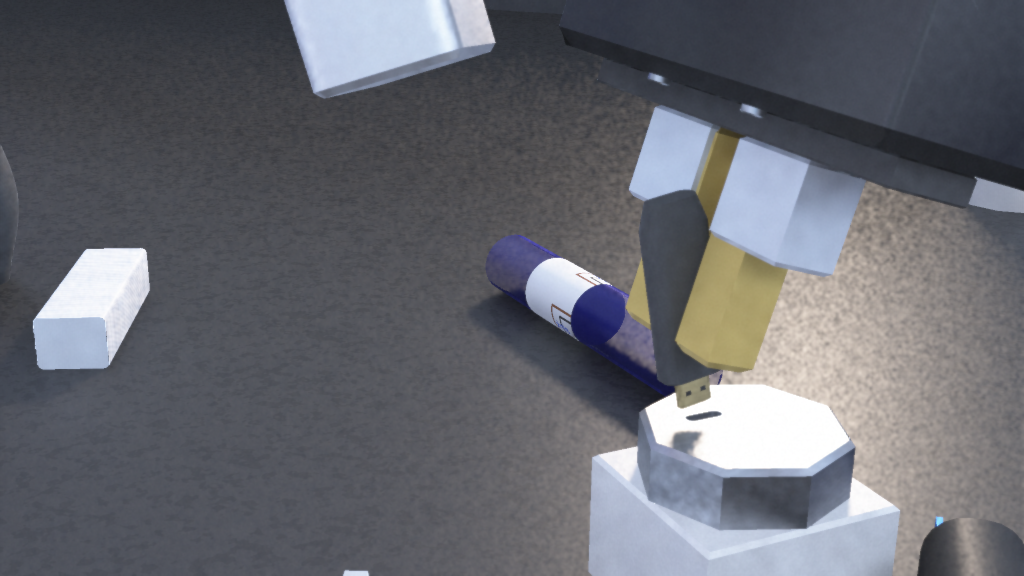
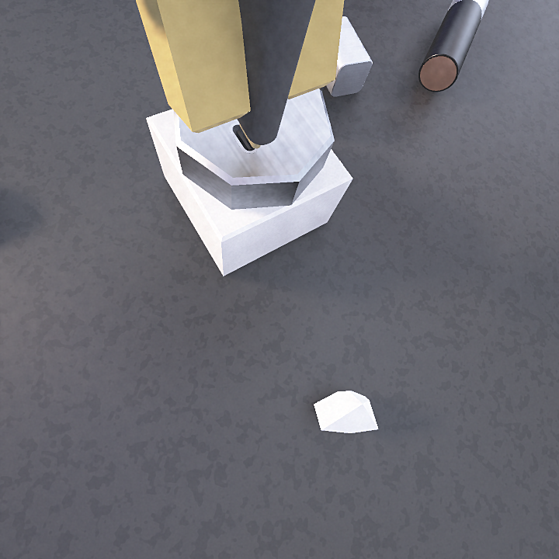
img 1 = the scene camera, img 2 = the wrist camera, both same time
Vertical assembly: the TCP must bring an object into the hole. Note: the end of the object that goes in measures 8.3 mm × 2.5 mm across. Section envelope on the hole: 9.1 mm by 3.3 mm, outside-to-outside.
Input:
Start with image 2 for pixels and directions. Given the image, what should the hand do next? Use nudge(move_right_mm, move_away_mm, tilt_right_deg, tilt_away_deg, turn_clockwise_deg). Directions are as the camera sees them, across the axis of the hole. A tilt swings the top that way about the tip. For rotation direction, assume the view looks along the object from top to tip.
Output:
nudge(-1.5, 2.2, -2, 9, 0)
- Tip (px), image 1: (694, 402)
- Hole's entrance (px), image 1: (703, 416)
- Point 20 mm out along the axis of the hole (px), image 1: (709, 330)
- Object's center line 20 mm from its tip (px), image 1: (684, 317)
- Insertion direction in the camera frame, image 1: [-0.01, 0.94, 0.34]
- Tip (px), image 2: (250, 134)
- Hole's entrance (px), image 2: (243, 137)
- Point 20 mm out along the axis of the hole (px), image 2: (247, 67)
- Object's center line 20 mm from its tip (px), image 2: (258, 74)
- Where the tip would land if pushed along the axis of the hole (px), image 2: (249, 145)
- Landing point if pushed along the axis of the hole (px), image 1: (693, 418)
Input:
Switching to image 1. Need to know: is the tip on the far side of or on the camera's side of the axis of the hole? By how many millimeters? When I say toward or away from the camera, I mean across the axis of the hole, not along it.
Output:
1.6 mm to the camera's side
